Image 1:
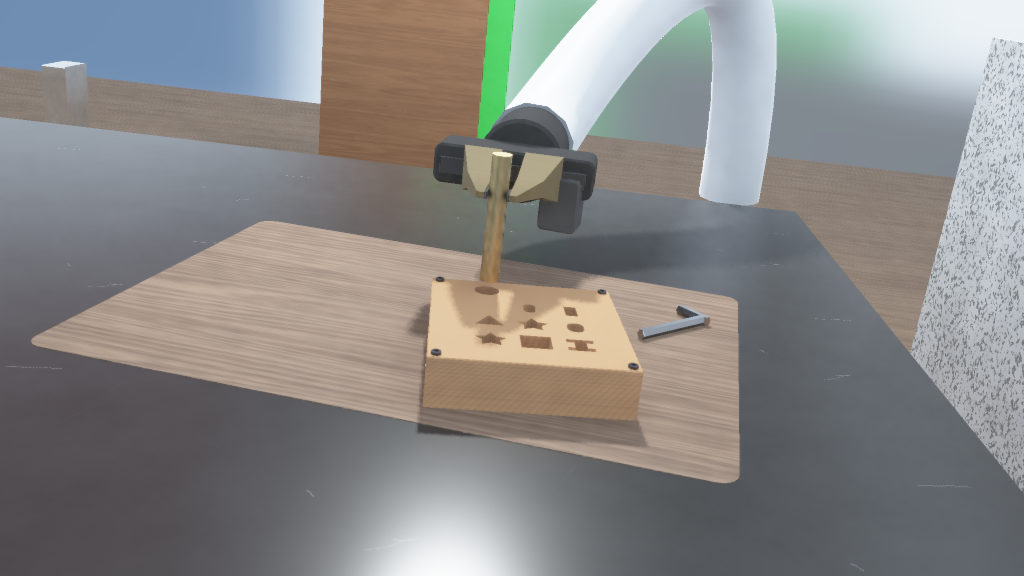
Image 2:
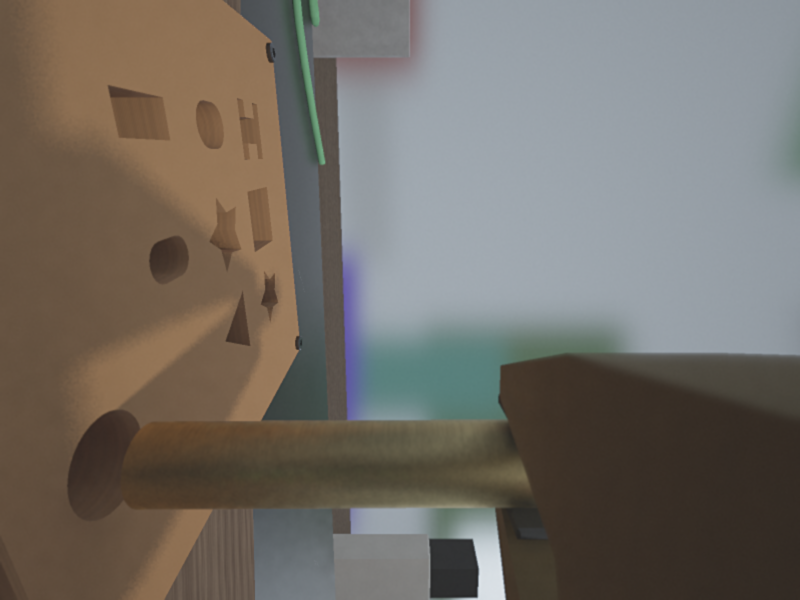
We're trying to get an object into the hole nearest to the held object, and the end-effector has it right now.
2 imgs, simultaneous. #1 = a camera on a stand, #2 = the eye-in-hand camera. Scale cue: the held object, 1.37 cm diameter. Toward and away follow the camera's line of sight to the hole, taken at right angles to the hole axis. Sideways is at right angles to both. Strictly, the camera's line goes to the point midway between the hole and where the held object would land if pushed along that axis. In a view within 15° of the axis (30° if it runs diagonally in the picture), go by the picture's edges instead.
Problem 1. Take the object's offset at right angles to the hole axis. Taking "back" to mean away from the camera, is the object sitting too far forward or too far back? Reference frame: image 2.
too far forward
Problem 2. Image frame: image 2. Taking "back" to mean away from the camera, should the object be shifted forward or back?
back
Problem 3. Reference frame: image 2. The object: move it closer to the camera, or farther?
Farther
